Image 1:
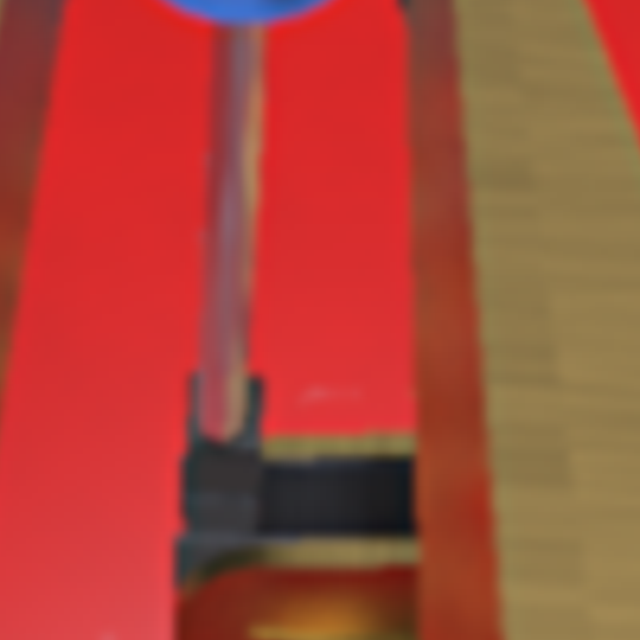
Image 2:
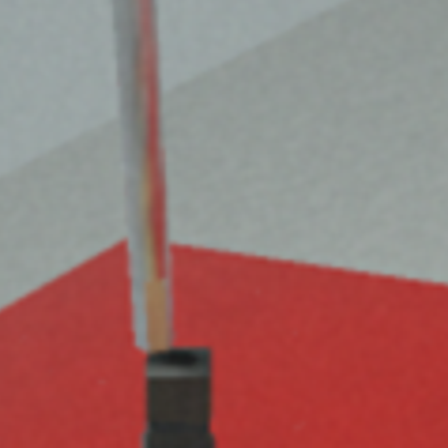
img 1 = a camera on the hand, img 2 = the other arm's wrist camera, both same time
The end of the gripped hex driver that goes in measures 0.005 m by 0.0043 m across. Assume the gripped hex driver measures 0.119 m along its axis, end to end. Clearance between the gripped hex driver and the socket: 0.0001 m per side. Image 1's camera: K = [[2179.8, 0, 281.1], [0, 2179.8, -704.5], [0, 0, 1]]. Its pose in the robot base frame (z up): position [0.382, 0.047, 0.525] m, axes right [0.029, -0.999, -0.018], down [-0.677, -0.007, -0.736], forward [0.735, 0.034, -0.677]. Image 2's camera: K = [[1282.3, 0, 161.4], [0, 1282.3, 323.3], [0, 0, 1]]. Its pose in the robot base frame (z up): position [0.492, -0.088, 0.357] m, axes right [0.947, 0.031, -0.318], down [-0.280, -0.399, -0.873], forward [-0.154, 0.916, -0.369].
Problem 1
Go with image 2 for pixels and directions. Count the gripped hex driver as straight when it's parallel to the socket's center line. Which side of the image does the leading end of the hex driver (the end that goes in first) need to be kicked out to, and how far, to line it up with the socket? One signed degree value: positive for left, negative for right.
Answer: 3°
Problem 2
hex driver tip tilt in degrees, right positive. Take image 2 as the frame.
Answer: 3
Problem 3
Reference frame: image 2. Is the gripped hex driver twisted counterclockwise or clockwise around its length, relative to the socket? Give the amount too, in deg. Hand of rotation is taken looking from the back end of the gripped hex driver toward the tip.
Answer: Unclear from this view: probably between 1° clockwise and 30° counterclockwise. I'd look again from closer, or from another side.
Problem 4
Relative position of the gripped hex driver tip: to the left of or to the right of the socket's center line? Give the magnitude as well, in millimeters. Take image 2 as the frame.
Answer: 3.0 mm left
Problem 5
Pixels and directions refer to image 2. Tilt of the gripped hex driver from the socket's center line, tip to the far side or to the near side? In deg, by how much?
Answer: 0°
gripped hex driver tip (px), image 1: (220, 420)
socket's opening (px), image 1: (226, 406)
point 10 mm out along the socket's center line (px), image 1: (229, 335)
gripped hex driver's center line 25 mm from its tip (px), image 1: (229, 248)
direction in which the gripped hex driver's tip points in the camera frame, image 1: [-0.04, 0.89, 0.45]
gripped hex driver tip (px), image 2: (155, 345)
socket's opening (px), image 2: (179, 358)
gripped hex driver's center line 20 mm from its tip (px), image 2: (146, 196)
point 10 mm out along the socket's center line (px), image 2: (179, 287)
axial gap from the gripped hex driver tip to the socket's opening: 1.7 mm
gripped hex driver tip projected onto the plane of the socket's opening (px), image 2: (155, 356)
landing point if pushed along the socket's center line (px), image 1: (220, 432)
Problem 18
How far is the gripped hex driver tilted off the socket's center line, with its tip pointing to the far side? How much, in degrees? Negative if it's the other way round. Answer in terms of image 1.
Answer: 3
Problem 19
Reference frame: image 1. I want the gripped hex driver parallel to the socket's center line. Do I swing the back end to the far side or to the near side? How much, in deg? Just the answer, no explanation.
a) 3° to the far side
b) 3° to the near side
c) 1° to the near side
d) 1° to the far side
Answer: a
